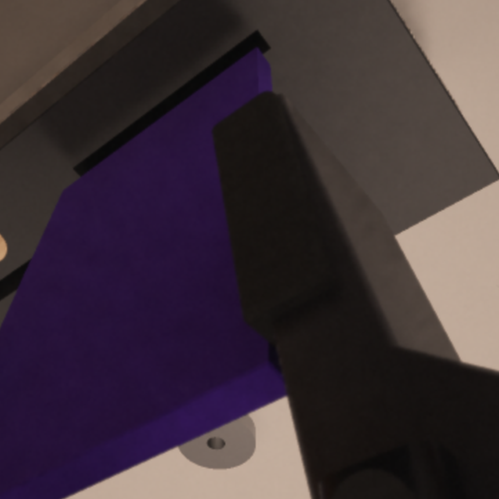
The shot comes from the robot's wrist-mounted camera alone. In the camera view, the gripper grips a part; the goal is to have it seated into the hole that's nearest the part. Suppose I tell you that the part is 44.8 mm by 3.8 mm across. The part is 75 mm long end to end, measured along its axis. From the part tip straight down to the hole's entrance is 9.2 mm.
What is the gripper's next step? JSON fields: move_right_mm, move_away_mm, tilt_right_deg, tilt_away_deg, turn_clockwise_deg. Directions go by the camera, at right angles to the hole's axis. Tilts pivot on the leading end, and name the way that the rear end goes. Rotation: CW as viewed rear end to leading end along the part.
{"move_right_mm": 0.2, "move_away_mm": 0.1, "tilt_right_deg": 0, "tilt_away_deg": 0, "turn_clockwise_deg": 0}
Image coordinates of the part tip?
(159, 131)
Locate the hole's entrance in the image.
(164, 112)
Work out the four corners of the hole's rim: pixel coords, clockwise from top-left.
(72, 168), (257, 29), (271, 48), (86, 183)
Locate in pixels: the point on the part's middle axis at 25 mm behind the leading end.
(141, 201)
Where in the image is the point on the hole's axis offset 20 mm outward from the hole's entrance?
(153, 159)
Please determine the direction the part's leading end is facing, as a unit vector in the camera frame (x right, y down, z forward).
[0.12, -0.55, 0.82]
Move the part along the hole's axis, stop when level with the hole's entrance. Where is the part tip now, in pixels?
(164, 111)
